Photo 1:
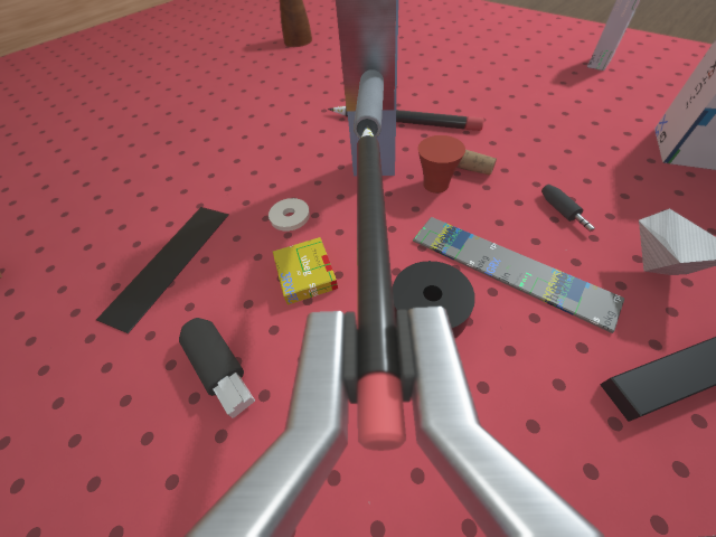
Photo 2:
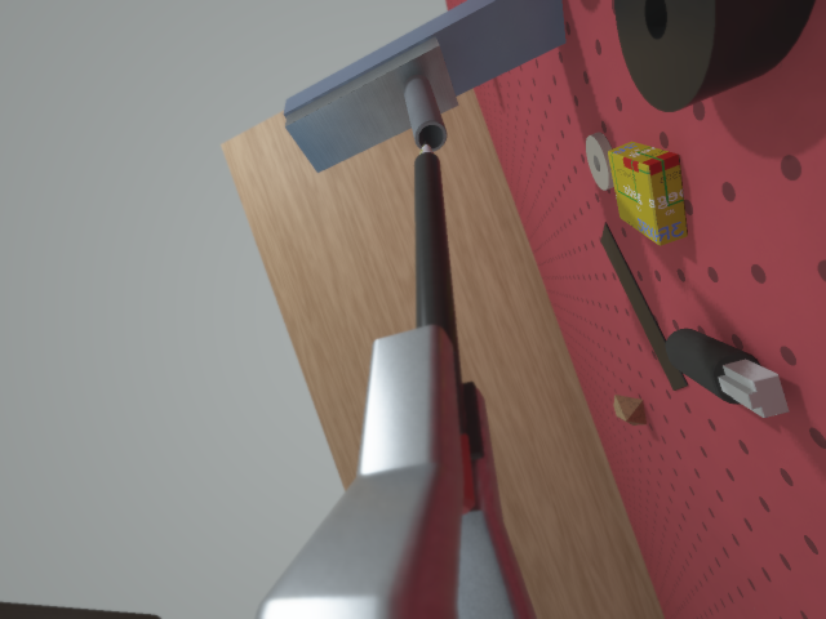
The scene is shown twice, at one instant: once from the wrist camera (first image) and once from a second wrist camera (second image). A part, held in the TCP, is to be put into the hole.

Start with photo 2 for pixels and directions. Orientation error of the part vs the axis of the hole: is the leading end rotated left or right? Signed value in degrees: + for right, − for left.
5.4
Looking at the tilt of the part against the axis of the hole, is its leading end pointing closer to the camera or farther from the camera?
Farther
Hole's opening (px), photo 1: (367, 128)
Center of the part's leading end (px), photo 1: (367, 126)
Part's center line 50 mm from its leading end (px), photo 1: (370, 190)
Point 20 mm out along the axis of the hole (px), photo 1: (364, 154)
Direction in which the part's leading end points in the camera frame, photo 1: [0.00, -0.75, 0.66]
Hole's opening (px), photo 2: (431, 137)
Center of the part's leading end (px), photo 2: (425, 141)
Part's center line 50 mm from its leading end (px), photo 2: (429, 215)
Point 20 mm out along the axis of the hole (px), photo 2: (438, 164)
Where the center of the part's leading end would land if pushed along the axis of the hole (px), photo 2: (425, 139)
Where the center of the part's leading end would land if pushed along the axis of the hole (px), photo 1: (367, 124)
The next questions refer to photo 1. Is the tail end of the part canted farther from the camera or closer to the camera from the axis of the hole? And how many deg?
Closer, 5.6°
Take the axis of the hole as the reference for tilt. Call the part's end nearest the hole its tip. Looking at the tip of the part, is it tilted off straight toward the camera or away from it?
Away
